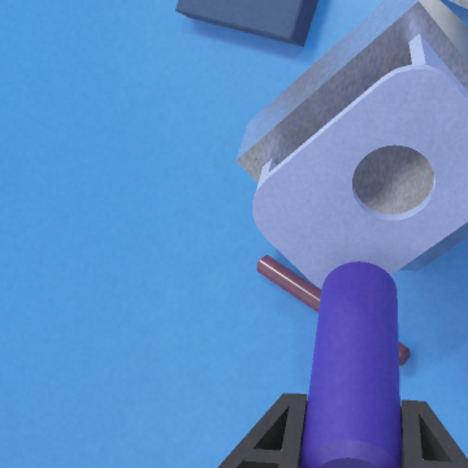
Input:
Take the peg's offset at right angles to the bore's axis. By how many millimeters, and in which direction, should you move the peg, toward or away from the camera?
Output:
24.9 mm toward the camera
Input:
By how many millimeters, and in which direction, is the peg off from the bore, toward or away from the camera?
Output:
24.9 mm away from the camera
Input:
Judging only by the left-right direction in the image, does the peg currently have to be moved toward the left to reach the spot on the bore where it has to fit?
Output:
No
